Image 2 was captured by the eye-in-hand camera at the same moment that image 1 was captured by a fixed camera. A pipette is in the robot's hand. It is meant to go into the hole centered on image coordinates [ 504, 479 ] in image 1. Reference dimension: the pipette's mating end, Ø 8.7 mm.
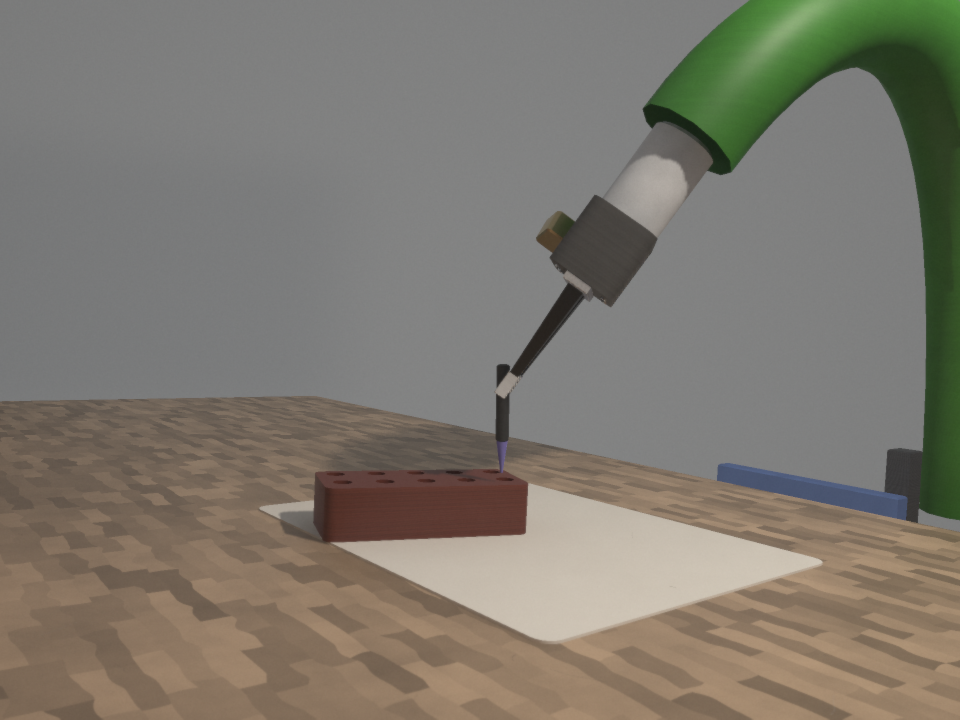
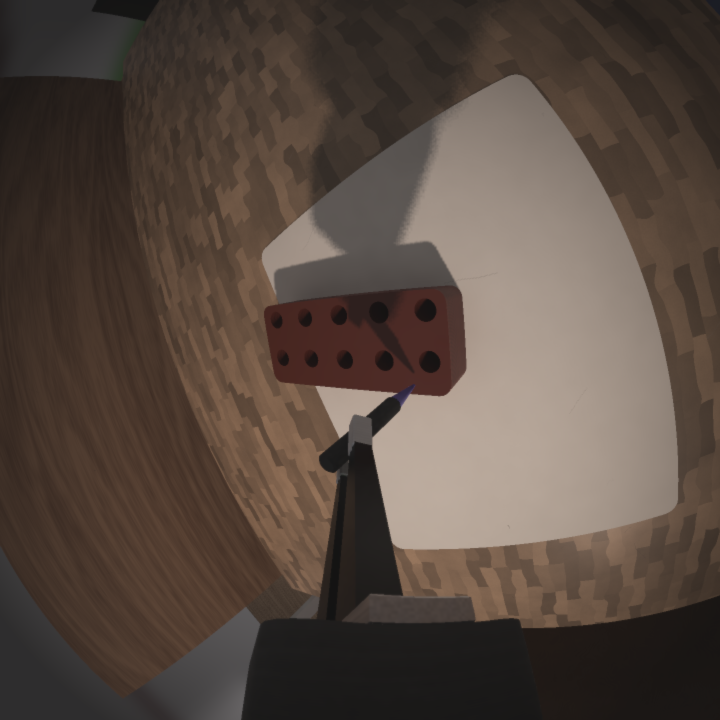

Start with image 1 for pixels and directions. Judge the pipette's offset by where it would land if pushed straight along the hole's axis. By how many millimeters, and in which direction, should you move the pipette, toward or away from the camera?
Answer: 15.0 mm away from the camera
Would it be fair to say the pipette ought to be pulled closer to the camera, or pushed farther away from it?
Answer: pushed
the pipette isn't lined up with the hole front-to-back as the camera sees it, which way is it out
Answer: forward, toward the camera
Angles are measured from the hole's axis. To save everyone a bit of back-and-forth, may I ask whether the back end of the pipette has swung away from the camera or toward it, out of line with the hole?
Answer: Toward
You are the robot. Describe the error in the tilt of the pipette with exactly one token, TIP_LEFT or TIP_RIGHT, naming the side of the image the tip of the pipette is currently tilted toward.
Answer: TIP_RIGHT
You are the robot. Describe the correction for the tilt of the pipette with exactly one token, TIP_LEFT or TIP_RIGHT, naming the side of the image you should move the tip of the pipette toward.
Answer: TIP_LEFT
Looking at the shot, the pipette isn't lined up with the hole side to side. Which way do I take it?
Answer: Right
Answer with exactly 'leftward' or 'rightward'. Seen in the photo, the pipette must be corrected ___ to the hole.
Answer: rightward
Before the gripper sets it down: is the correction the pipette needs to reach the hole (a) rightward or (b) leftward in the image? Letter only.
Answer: a
